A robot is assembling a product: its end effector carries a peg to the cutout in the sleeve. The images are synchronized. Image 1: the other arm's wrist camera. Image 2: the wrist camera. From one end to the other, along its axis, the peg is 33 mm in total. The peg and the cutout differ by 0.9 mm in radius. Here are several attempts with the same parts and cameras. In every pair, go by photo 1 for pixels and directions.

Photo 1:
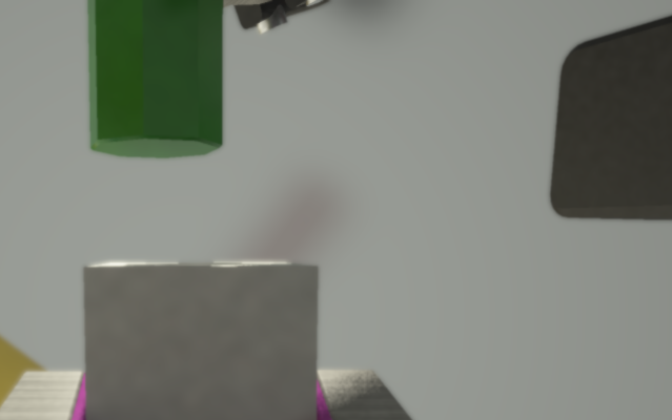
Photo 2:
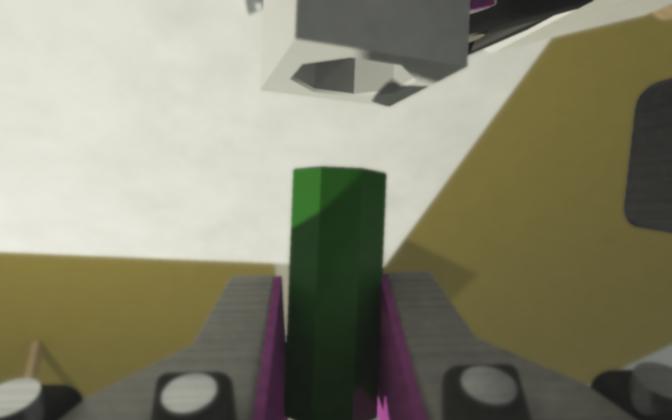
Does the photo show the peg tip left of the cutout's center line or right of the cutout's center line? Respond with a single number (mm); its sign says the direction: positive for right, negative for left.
-4
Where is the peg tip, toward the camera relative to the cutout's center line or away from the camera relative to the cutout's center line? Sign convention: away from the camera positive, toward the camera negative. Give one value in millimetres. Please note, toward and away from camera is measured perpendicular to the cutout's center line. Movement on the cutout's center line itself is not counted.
0
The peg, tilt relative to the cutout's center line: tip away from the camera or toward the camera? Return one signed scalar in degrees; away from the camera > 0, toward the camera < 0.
0

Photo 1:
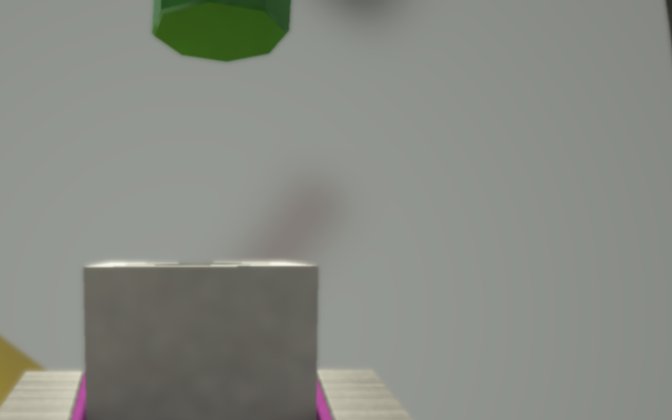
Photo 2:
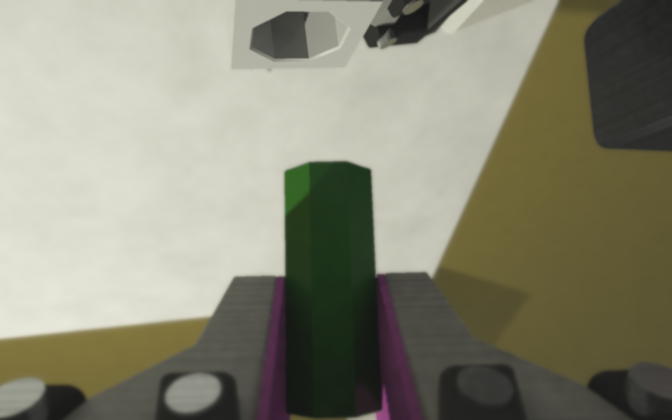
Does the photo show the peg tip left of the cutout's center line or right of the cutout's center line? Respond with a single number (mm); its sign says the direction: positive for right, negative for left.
2
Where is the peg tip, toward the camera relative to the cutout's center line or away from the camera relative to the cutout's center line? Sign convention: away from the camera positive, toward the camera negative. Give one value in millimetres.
-1
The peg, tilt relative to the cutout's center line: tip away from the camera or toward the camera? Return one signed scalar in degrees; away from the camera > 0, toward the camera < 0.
-7
